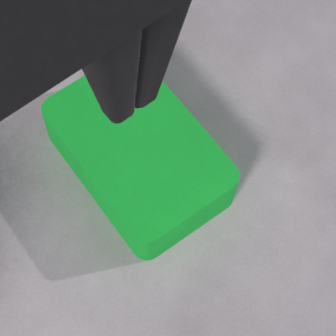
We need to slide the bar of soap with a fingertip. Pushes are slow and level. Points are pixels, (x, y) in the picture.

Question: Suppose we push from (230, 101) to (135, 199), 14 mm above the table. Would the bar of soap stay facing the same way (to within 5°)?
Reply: No
